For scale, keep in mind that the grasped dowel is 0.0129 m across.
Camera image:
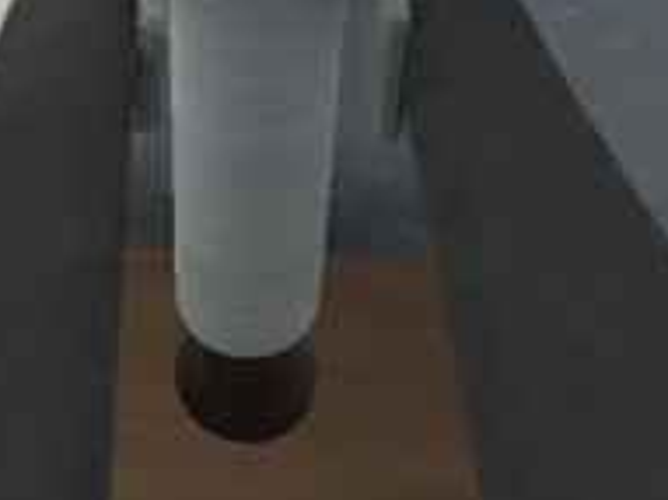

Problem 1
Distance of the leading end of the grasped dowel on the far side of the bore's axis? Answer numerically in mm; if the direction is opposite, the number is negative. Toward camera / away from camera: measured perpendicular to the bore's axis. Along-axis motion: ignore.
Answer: 3

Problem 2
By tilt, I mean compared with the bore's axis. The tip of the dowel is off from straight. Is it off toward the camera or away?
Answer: toward

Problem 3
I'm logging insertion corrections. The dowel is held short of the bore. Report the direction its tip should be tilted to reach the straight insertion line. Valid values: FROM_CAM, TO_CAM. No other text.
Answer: FROM_CAM

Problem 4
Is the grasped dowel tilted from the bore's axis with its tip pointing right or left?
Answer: Right

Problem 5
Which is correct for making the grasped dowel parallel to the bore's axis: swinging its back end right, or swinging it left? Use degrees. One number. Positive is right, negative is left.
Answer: 2.7

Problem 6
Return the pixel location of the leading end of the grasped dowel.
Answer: (247, 291)

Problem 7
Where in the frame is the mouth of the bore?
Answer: (245, 373)

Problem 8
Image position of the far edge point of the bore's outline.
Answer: (254, 307)

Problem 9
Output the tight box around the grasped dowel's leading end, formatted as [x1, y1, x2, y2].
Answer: [176, 228, 319, 356]

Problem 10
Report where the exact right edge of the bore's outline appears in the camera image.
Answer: (317, 385)

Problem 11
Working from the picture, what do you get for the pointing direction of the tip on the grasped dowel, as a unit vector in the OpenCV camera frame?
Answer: [0.02, 0.69, 0.72]

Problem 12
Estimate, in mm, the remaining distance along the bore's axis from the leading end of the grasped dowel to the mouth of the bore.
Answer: 10 mm

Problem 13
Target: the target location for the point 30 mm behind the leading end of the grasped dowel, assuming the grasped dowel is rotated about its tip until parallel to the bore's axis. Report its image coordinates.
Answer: (270, 111)

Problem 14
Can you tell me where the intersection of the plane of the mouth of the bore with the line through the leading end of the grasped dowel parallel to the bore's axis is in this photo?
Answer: (241, 339)
